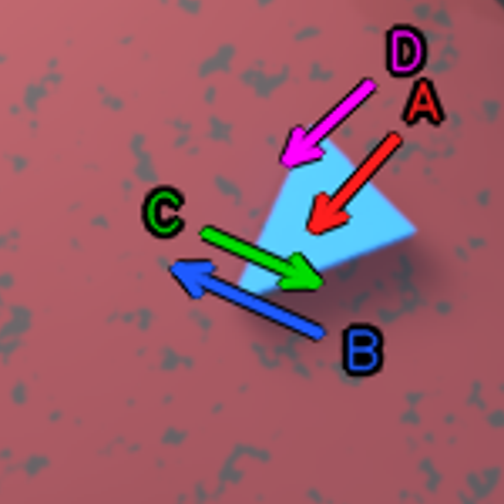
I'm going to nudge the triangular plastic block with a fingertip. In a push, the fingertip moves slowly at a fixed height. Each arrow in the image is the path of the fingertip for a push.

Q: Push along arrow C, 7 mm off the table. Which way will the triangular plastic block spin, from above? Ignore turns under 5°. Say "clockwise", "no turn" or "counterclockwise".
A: counterclockwise
